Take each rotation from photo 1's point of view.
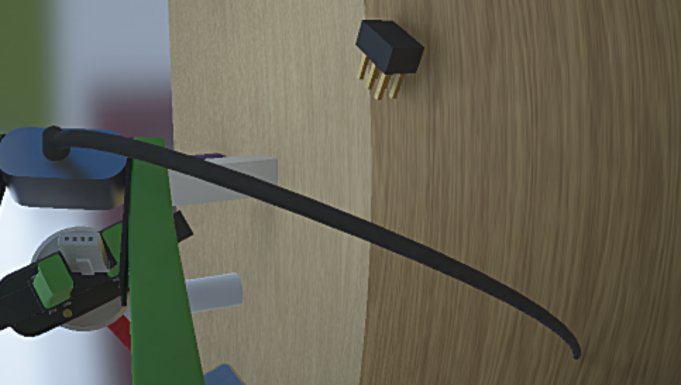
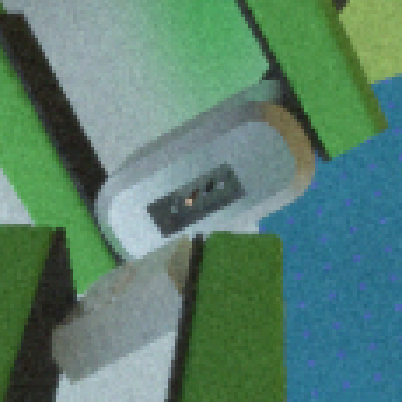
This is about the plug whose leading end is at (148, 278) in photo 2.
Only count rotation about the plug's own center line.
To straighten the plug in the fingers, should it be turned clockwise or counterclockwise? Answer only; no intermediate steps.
Counterclockwise
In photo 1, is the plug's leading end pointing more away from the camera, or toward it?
Toward
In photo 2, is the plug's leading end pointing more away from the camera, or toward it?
Away
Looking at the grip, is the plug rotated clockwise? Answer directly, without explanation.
Yes
